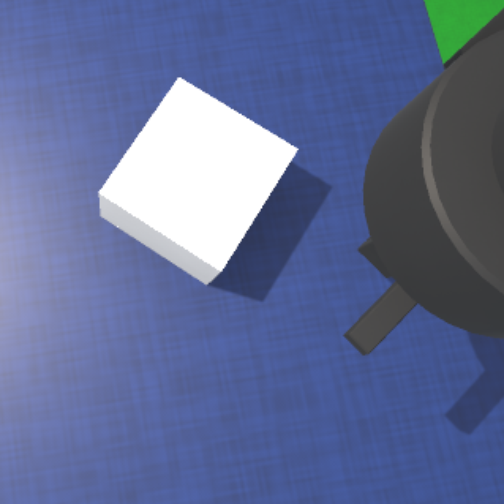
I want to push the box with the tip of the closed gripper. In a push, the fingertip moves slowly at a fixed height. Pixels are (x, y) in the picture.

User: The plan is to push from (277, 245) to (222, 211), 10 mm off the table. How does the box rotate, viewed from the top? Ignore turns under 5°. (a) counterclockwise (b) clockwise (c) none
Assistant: c
